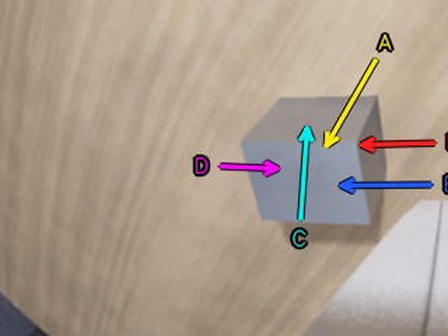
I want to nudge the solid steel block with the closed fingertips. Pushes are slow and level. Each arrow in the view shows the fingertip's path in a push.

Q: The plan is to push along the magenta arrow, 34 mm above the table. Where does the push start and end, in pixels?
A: From [221, 166] to [277, 168]

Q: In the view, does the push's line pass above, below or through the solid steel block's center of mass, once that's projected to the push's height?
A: Through it

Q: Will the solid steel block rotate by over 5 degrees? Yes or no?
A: No
